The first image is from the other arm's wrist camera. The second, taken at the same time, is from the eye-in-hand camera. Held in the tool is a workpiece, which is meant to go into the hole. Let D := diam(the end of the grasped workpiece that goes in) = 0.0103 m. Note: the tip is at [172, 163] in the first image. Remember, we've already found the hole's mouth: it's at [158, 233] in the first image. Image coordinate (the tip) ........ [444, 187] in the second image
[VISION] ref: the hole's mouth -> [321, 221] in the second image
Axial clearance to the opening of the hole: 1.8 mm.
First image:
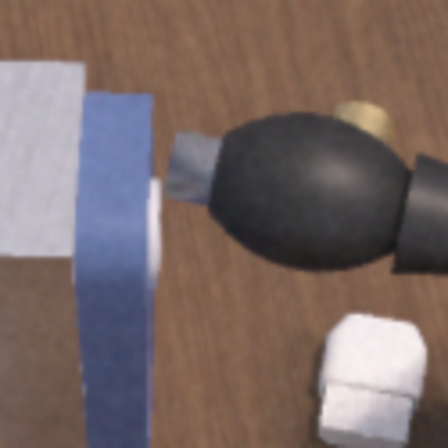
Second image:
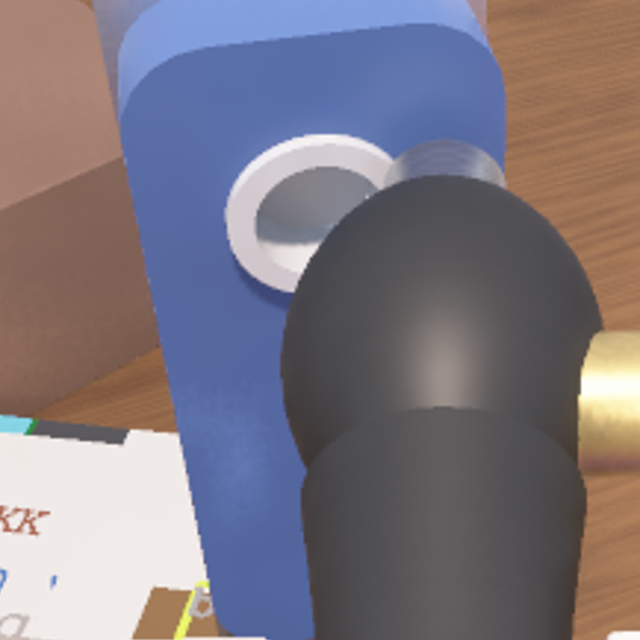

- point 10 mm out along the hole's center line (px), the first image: [226, 234]
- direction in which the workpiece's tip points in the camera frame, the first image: [-0.97, -0.22, 0.10]
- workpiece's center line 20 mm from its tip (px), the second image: [444, 347]
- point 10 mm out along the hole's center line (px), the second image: [339, 294]
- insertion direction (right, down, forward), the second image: [-0.23, -0.61, 0.76]
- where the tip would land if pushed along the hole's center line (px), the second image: [440, 175]
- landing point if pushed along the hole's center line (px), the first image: [161, 163]
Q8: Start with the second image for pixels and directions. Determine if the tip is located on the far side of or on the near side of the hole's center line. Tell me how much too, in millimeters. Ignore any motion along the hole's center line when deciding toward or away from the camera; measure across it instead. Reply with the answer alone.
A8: 1 mm to the near side
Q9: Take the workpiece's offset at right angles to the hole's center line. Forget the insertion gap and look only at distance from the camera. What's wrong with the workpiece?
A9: Too close to the camera.
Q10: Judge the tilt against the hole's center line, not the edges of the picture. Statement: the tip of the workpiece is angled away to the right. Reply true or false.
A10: true
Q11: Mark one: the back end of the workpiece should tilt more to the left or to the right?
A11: right
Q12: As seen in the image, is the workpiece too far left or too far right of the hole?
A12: Too far right
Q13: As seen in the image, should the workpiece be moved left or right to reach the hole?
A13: Left
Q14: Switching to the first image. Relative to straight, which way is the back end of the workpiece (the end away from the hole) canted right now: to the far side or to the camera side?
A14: Camera side
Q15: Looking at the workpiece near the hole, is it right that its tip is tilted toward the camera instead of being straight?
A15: No
